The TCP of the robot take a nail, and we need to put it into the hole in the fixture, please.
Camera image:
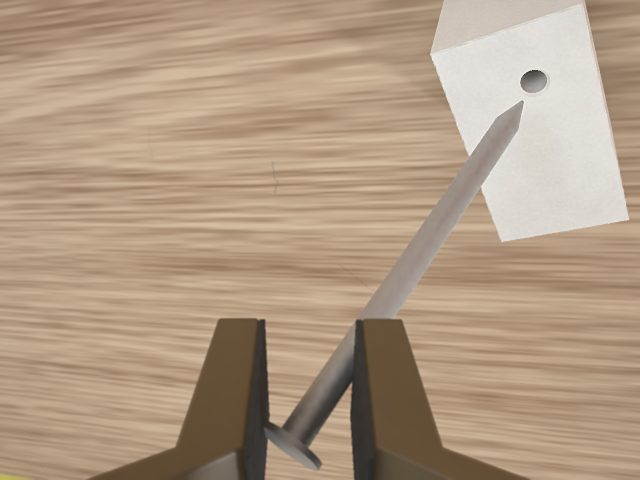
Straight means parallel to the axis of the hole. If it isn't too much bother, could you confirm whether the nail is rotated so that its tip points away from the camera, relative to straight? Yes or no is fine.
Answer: No
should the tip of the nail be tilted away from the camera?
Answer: yes
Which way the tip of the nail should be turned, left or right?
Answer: It should be turned to the left.
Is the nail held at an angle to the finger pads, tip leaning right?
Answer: Yes
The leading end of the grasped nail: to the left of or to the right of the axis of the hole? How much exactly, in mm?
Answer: 2 mm left
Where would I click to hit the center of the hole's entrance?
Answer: (533, 83)
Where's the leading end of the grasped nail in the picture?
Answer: (522, 102)
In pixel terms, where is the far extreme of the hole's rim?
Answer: (533, 94)
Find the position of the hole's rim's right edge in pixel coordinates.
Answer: (547, 81)
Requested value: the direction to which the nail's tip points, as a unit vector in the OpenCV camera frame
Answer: [0.56, -0.71, 0.43]
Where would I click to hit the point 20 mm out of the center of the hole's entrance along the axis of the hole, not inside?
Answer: (534, 135)
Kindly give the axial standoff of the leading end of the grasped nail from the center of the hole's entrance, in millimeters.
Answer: 8
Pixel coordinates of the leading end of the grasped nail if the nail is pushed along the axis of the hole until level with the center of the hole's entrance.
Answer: (522, 81)
